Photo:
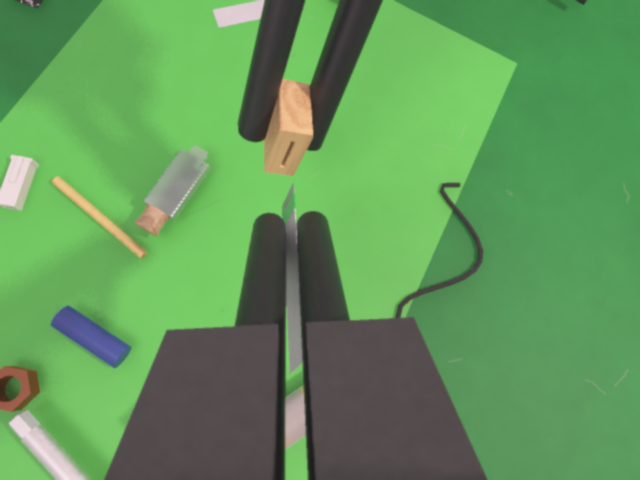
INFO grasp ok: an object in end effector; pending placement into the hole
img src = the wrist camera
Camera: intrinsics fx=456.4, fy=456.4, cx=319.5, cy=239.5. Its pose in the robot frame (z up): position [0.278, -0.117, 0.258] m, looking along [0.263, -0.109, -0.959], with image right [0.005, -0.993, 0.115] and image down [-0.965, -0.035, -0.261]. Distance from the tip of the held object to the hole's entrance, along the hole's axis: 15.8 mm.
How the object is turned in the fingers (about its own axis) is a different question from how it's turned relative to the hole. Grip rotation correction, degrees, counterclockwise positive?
+18°
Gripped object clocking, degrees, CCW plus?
-18°
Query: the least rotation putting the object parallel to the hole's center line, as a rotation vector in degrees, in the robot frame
[0, -4, 0]
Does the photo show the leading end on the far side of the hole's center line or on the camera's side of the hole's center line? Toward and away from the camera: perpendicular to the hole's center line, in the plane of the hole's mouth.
far side
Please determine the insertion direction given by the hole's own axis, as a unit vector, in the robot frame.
[0.98, 0.05, -0.19]
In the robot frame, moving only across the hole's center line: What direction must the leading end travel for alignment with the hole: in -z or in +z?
+z
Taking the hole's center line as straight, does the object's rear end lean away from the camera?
no
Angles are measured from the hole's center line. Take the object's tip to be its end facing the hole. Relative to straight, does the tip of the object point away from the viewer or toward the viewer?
away
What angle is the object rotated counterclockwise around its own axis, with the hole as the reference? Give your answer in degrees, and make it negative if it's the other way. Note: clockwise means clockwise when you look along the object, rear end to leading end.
0
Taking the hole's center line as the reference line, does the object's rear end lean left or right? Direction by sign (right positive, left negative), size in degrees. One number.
1
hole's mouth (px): (287, 154)
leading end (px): (287, 195)
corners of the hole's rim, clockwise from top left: (291, 141), (295, 142), (283, 166), (280, 166)
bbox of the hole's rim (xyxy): [280, 141, 295, 166]
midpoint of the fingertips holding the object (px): (291, 232)
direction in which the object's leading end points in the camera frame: [-0.08, -0.87, 0.49]
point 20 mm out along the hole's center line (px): (289, 203)
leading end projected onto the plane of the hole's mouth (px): (286, 157)
